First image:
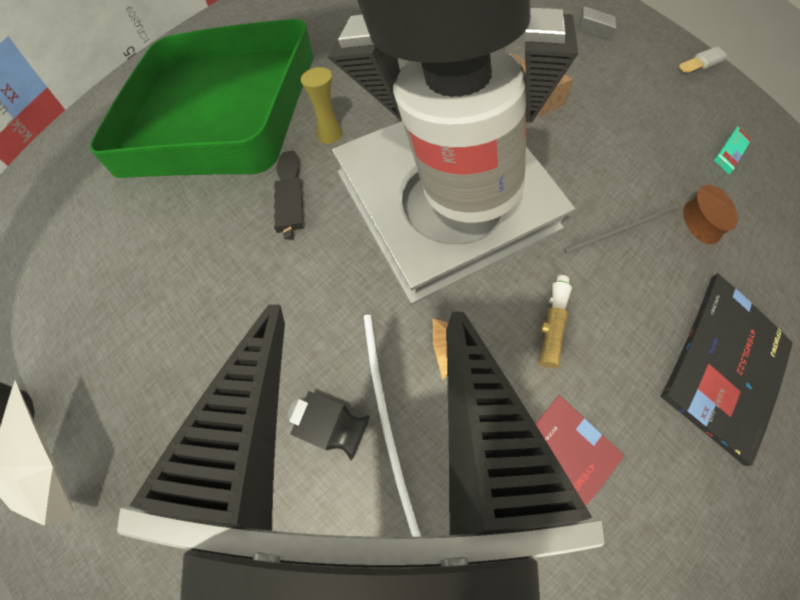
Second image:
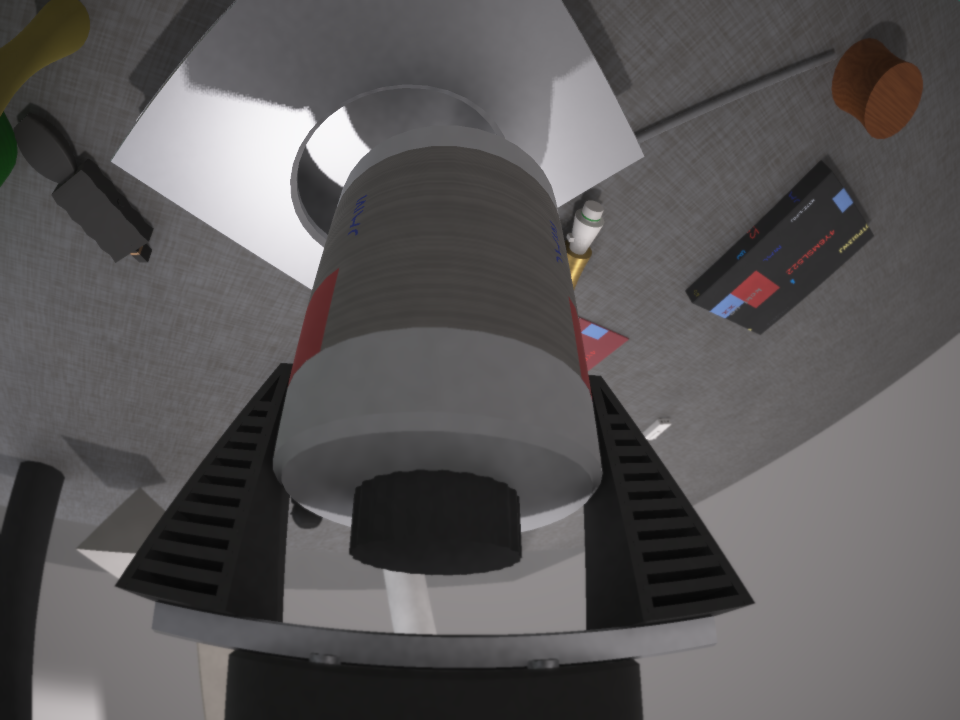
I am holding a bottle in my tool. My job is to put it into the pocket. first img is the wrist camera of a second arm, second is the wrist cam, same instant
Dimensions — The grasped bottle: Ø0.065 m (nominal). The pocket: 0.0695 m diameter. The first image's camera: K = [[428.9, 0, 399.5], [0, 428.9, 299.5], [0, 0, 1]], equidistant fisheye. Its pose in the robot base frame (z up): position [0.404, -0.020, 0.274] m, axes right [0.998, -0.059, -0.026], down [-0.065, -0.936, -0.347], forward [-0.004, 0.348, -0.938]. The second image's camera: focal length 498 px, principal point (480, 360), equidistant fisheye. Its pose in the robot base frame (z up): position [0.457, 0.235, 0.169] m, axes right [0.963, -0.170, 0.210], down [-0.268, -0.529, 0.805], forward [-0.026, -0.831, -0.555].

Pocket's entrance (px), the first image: (453, 196)
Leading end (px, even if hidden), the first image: (473, 181)
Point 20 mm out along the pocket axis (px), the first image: (455, 179)
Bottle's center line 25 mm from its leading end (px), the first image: (470, 156)
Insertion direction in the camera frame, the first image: [0.03, 0.35, 0.94]
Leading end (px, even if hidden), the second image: (447, 217)
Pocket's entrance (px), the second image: (402, 187)
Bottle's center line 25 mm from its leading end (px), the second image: (444, 275)
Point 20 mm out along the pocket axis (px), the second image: (409, 224)
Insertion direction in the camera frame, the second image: [-0.21, -0.80, 0.56]
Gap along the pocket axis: 19.6 mm
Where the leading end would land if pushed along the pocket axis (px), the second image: (438, 181)
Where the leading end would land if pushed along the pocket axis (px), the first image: (470, 198)
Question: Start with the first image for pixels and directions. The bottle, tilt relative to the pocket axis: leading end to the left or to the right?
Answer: Right
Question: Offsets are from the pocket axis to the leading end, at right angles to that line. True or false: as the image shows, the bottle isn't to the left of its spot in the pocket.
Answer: True
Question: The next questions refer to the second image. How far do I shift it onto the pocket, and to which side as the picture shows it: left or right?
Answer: 11.7 mm to the left
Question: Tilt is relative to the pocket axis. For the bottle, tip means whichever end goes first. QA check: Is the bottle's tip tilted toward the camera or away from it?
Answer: The tip is tilted 2° away from the camera.
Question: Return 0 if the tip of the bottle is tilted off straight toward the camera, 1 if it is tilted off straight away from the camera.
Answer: 1
